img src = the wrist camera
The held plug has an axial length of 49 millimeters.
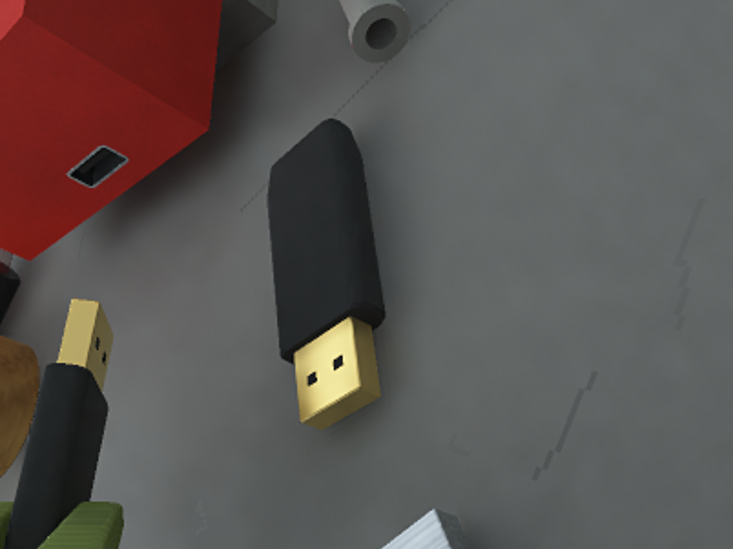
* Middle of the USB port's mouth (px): (97,167)
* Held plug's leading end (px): (93,317)
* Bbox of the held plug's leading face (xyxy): [71, 297, 114, 335]
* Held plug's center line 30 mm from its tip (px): (55,495)
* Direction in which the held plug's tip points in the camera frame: [0.13, -0.94, 0.31]
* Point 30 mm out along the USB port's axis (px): (76,309)
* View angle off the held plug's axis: 65 degrees
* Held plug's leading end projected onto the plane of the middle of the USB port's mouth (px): (121,117)

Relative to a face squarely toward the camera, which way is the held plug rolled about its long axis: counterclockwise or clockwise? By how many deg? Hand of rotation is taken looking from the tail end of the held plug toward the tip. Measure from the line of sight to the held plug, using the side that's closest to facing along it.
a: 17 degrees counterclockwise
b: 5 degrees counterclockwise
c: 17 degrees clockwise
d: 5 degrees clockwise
a

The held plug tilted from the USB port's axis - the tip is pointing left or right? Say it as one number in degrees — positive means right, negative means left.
4

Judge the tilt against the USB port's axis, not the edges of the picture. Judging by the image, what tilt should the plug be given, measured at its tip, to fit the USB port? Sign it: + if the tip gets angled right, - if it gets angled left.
-4°

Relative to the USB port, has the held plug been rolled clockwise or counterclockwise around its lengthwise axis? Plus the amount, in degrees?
Counterclockwise, 43 degrees

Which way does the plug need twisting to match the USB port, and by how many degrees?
Clockwise, 43°

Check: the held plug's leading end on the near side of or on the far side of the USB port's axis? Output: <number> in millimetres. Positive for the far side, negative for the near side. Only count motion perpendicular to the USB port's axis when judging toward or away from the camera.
-16

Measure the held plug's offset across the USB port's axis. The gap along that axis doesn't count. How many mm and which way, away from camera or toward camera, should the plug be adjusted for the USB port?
16 mm away from the camera.

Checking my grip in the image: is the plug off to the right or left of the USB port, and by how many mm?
Right, 3 mm

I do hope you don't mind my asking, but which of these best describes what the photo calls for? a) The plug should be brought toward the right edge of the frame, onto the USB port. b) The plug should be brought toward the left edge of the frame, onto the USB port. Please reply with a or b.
b
